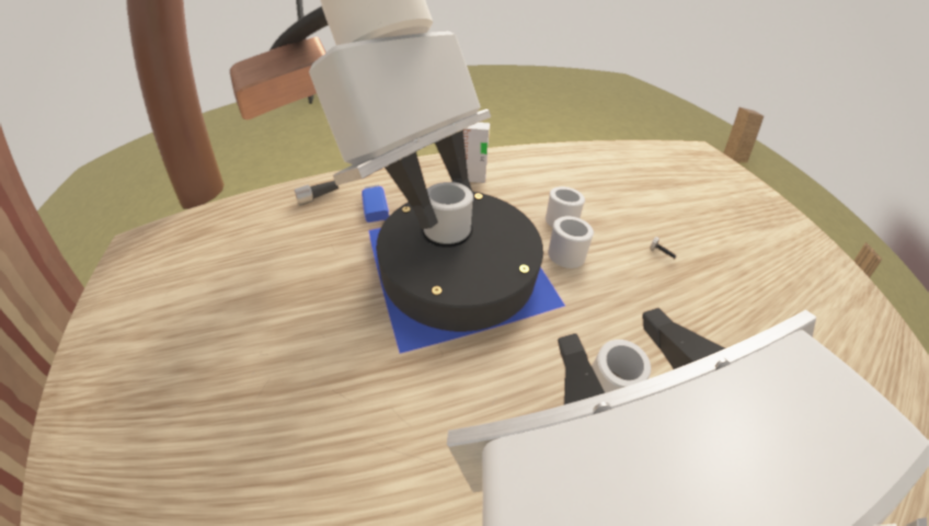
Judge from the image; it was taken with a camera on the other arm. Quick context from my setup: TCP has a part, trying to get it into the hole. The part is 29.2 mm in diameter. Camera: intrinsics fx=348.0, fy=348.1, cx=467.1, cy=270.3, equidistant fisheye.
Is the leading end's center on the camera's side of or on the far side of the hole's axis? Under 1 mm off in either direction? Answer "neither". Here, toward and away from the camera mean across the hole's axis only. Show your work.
Leading end at [447, 227], hole at [446, 229]
Gap along the axis ≈ 3.0 mm
Pushed straight in, it lands at [447, 231]
Its miss has a component of 2.1 px towards the camera
Scale that way ≈ 1.05 px/mm
Offset = 2.1 / 1.05 = 2.0 mm
So: Camera's side
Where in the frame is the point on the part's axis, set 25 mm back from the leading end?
[447, 194]
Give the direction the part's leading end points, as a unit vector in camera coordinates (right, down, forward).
[-0.05, 0.69, 0.72]
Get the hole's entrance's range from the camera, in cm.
22.1 cm
